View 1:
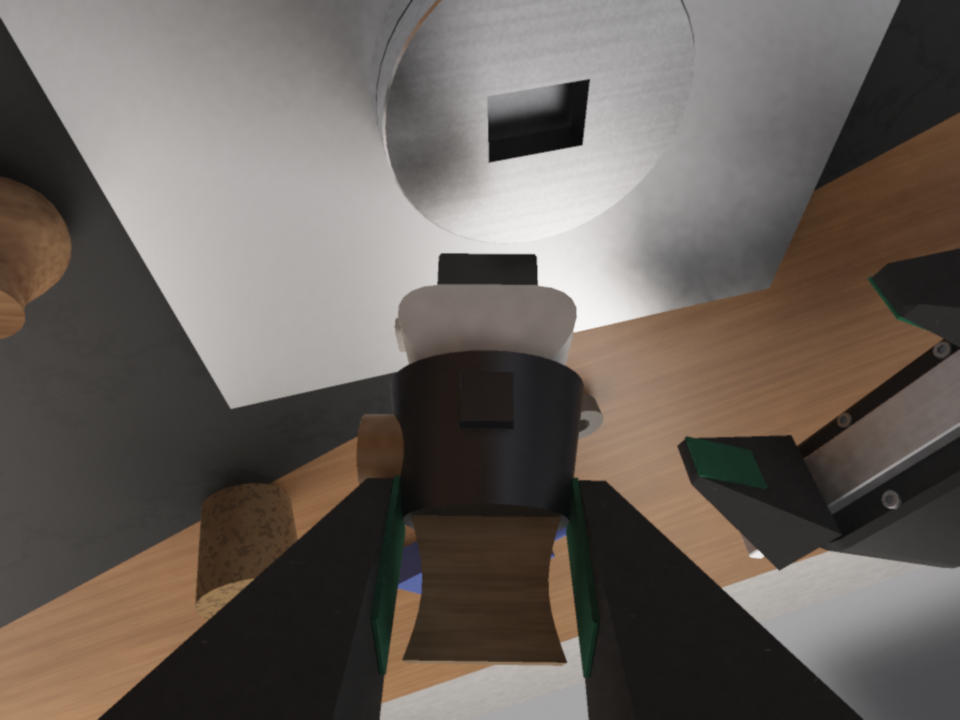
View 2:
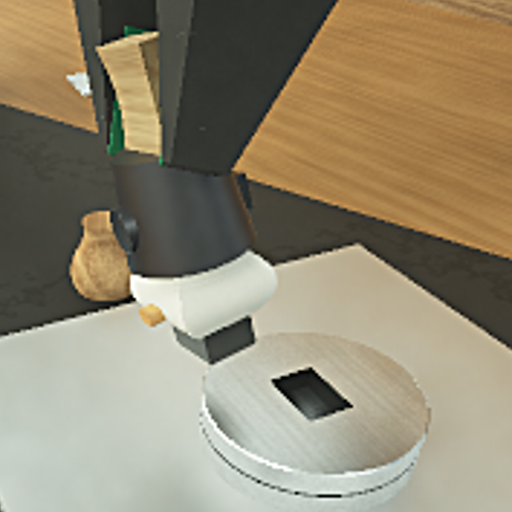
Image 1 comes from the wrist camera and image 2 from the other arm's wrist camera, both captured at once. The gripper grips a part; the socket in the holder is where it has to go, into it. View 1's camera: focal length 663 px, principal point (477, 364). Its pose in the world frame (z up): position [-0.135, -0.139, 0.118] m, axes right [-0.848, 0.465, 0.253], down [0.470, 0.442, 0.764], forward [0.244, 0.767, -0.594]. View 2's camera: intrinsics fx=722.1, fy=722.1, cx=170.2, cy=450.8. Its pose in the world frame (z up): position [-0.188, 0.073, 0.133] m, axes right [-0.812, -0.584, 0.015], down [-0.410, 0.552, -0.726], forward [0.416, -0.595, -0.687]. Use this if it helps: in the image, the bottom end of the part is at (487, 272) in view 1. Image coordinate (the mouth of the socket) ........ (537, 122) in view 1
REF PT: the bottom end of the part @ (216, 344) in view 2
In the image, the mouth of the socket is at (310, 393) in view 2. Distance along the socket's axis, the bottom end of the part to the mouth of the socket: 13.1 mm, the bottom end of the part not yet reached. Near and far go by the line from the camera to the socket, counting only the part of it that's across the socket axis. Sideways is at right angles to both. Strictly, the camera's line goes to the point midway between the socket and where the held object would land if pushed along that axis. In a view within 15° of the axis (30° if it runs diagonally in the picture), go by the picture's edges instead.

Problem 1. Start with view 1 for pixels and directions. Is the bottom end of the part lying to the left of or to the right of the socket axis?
left
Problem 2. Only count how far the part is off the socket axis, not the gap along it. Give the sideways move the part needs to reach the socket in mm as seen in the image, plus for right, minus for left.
+19.4 mm
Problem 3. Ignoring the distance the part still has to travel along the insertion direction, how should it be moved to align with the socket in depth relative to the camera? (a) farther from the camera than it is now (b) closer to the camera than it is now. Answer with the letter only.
b
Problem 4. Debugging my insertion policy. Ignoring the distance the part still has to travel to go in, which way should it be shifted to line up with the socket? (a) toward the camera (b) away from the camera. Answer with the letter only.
a
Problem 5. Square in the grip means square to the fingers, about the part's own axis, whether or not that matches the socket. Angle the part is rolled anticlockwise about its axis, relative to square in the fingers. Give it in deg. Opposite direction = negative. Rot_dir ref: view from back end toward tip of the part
0
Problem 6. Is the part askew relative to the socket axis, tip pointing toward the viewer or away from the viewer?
toward
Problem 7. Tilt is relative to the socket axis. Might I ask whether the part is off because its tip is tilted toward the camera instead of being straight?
Yes
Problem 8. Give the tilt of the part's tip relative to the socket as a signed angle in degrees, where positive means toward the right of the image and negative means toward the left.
+18°
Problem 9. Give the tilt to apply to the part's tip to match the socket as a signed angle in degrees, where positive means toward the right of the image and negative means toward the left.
-18°
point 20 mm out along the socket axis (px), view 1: (576, 191)
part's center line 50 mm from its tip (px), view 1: (485, 543)
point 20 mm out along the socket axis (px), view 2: (323, 326)
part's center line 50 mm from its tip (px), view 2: (158, 129)
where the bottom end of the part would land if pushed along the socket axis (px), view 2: (213, 387)
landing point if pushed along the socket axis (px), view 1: (470, 227)
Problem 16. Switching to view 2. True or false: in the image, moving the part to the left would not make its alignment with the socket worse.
False
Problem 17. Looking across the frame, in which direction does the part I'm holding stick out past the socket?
To the left.
